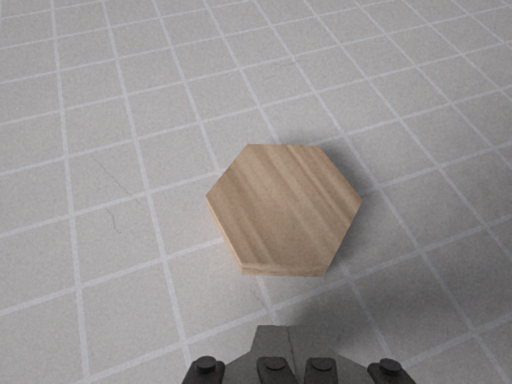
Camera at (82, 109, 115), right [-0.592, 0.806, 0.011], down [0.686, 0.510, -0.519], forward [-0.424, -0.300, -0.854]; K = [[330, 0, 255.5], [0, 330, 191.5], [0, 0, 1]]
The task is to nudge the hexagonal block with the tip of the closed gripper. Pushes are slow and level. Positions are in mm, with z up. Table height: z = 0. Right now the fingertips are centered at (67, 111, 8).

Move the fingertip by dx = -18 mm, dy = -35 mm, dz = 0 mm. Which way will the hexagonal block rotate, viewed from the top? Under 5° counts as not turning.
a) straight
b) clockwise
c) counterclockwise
b
